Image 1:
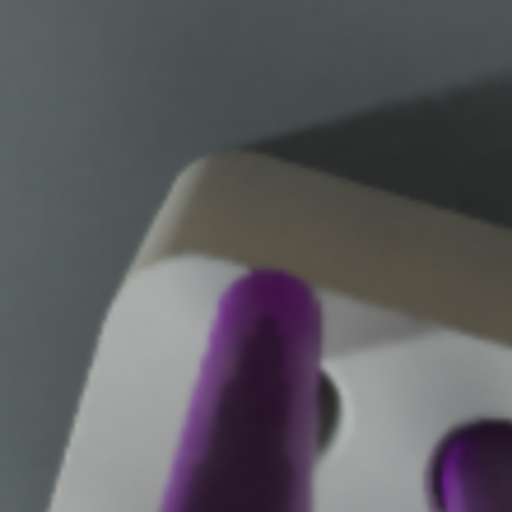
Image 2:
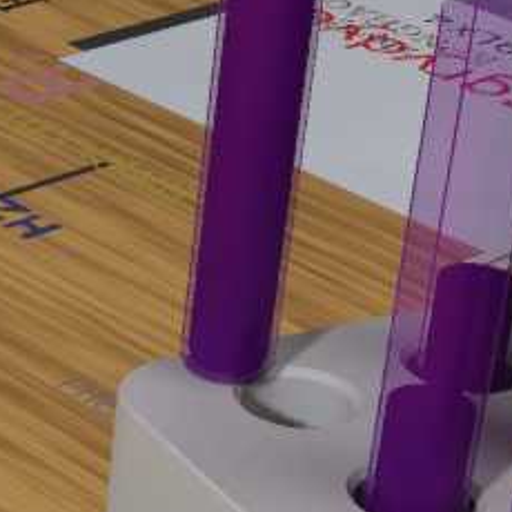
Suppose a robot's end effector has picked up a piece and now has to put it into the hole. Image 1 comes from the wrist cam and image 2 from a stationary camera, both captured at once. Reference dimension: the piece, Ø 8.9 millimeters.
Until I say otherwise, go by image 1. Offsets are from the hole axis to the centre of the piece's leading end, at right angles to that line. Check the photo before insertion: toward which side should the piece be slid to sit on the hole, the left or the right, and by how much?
The right, 2 mm

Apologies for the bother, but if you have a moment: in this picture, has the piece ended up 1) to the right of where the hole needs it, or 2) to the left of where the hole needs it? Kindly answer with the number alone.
2

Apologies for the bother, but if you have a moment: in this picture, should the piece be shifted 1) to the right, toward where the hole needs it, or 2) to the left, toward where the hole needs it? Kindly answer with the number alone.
1

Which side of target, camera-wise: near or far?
Near.
